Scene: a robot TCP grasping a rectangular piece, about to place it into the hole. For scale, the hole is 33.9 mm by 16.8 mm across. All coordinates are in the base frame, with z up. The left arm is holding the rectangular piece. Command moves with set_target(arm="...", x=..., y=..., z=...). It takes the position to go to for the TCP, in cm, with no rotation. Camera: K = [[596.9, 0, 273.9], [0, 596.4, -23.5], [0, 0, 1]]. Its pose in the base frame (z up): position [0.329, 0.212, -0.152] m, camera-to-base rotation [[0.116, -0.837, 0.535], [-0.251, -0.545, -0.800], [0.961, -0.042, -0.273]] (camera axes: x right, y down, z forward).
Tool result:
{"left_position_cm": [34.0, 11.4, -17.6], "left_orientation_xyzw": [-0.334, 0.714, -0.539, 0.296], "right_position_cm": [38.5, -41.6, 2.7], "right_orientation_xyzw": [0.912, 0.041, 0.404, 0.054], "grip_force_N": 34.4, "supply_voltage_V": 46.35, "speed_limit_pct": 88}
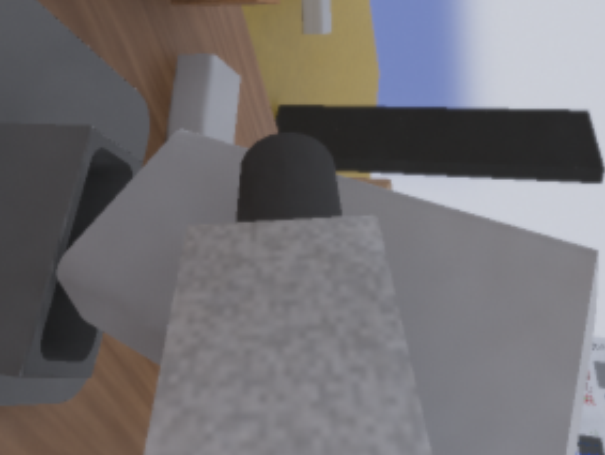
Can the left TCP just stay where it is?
set_target(arm="left", x=34.0, y=11.4, z=-17.6)
